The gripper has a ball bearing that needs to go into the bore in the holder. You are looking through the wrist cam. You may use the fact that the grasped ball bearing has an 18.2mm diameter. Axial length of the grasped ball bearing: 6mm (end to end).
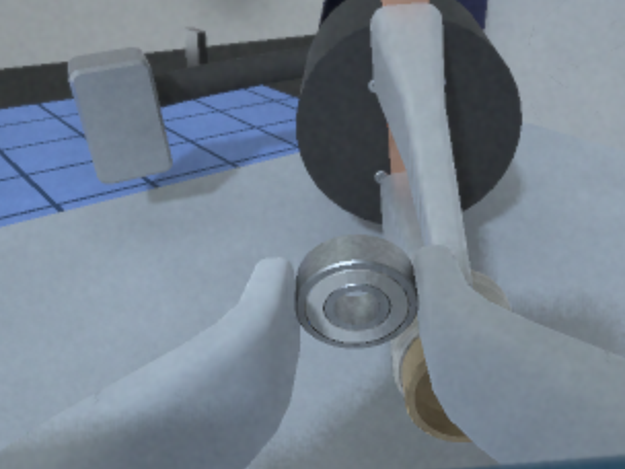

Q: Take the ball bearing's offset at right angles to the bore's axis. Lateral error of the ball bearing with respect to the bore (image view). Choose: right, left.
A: Left
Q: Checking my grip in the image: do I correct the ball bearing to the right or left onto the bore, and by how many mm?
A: Right, 15.6 mm
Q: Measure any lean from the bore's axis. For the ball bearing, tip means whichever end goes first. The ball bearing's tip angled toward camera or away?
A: toward
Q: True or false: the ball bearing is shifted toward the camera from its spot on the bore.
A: True
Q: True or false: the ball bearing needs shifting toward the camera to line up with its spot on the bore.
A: False
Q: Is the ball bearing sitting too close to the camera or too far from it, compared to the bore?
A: Too close
